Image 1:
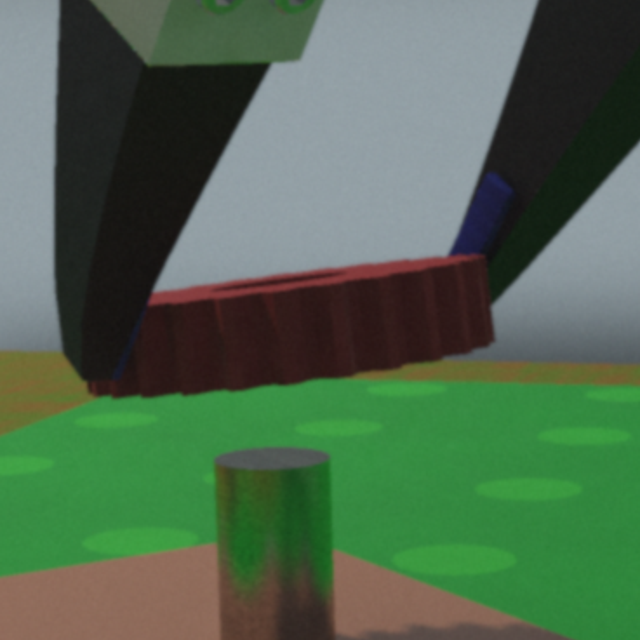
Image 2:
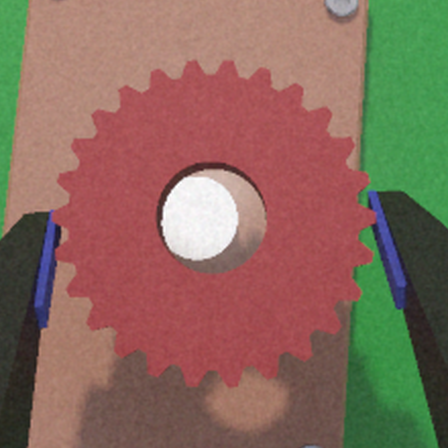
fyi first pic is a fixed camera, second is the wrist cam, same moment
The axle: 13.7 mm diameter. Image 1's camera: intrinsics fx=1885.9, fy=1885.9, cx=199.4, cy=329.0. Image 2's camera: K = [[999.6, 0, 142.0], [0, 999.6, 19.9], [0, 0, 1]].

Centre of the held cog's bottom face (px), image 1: [290, 365]
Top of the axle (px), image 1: [271, 457]
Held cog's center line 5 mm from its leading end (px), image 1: [285, 323]
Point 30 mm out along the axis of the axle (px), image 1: [263, 202]
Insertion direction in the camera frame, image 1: [0.04, 0.99, 0.12]
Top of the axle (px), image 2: [196, 217]
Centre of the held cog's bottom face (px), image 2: [214, 221]
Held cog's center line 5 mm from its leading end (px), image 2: [212, 219]
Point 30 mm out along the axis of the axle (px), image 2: [193, 224]
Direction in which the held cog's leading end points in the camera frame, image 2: [0.11, 0.26, 0.96]
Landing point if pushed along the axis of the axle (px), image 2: [213, 219]
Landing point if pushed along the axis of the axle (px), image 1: [293, 454]
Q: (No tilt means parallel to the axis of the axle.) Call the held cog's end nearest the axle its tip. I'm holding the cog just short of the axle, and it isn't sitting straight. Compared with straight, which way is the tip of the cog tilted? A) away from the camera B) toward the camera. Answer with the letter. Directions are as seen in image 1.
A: B
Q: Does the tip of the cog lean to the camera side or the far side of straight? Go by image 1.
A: It leans to the camera side, by 3°.
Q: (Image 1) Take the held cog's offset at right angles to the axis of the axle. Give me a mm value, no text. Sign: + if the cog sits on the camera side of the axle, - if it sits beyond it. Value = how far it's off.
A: -1.4
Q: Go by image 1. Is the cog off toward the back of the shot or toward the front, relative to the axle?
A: Toward the back
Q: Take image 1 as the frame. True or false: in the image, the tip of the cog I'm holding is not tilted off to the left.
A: True
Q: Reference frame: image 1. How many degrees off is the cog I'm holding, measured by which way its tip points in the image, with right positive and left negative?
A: 6°
